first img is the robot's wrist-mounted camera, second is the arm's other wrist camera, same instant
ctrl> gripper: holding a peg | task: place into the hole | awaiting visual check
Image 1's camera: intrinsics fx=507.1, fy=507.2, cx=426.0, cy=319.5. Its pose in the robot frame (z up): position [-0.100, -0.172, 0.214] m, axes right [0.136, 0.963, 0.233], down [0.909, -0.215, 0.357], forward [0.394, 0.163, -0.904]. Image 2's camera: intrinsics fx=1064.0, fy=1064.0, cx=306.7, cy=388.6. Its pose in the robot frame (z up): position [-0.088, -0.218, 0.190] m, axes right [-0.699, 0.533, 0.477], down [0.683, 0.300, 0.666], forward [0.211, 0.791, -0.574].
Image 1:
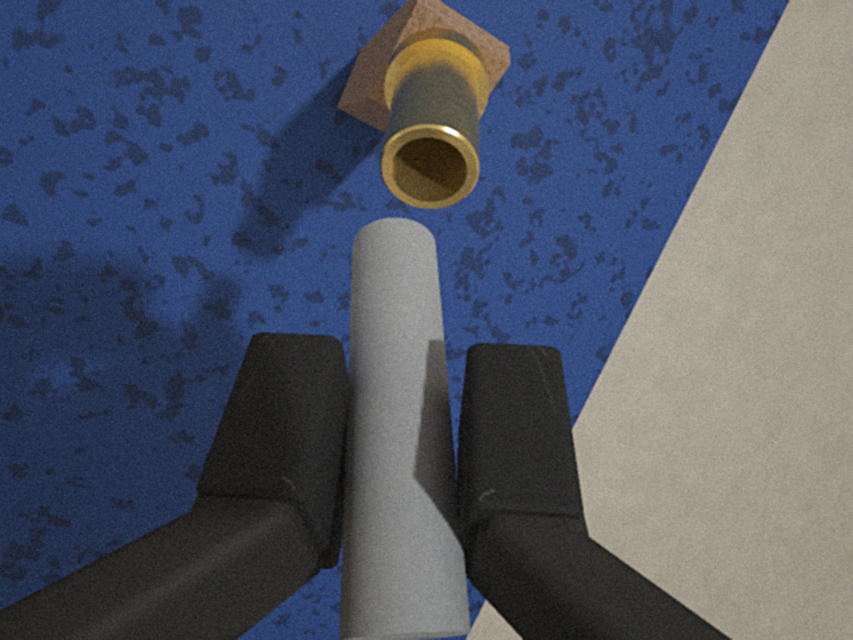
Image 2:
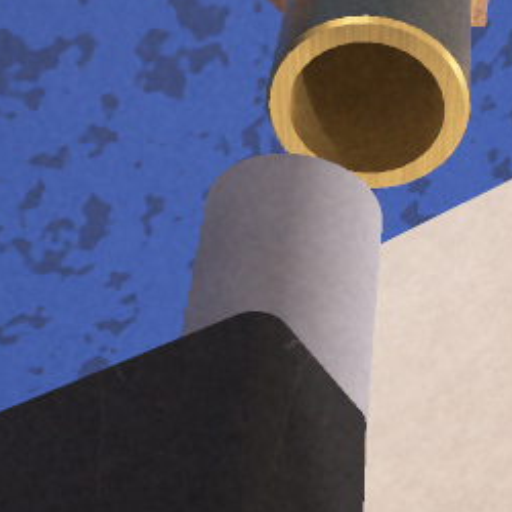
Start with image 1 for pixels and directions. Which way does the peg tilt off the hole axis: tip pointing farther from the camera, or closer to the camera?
closer
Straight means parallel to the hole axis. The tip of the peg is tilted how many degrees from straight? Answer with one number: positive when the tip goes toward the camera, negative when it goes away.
+2°
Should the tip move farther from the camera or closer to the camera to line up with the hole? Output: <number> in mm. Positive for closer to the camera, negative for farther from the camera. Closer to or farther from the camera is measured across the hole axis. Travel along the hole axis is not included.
2.6
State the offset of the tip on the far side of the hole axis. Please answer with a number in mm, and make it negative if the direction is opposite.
2.6
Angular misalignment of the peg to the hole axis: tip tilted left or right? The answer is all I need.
left
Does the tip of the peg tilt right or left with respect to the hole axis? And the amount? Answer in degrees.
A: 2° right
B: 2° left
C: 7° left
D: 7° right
C
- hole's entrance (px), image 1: (429, 171)
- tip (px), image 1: (394, 248)
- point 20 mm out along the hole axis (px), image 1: (421, 254)
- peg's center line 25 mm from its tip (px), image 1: (398, 393)
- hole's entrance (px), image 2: (366, 111)
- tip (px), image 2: (293, 217)
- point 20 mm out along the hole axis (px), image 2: (345, 278)
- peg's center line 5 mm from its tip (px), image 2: (286, 271)
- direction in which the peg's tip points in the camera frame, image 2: [0.09, -0.84, 0.53]
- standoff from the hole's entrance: 16.8 mm
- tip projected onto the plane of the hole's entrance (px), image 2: (317, 80)
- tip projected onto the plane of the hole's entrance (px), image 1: (403, 180)
